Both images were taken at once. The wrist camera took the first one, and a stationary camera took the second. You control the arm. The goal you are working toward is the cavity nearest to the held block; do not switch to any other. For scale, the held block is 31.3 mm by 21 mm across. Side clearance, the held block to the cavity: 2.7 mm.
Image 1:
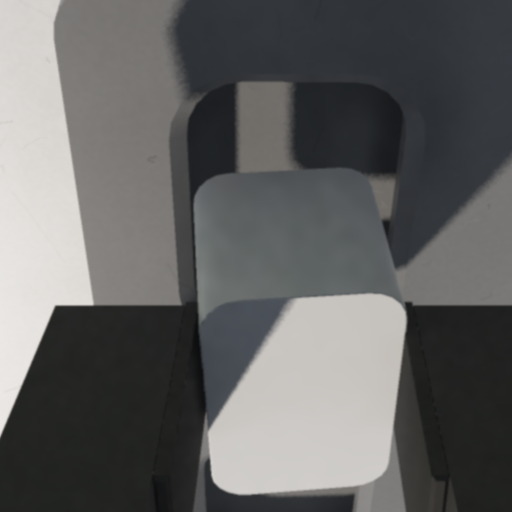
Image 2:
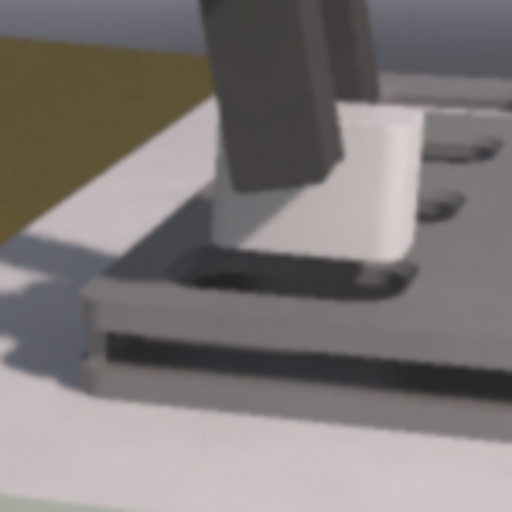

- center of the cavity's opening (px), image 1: [294, 222]
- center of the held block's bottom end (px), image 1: [284, 275]
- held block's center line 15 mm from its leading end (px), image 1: [296, 360]
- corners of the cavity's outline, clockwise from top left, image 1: [183, 90], [415, 91], [383, 328], [195, 330]
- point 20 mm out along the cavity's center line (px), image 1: [304, 328]
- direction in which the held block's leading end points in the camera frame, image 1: [-0.10, -0.71, 0.70]
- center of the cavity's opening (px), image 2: [291, 271]
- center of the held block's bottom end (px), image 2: [312, 241]
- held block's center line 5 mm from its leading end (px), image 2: [314, 212]
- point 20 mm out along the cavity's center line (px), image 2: [295, 154]
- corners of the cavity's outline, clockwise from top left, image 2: [164, 282], [206, 243], [414, 260], [385, 302]
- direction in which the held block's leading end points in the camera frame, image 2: [-0.02, 0.95, 0.30]
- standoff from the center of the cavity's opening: 5.9 mm
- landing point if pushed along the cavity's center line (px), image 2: [311, 275]
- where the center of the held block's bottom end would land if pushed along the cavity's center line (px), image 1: [281, 246]
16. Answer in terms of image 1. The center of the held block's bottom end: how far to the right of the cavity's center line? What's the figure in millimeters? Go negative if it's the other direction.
-1.9
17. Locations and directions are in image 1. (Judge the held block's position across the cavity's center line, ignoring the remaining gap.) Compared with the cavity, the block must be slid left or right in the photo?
Right
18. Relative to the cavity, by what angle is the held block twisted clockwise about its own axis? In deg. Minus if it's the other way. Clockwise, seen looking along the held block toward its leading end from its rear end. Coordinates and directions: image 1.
-2
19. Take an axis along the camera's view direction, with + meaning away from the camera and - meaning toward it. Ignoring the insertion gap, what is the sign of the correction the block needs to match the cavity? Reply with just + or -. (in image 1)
-
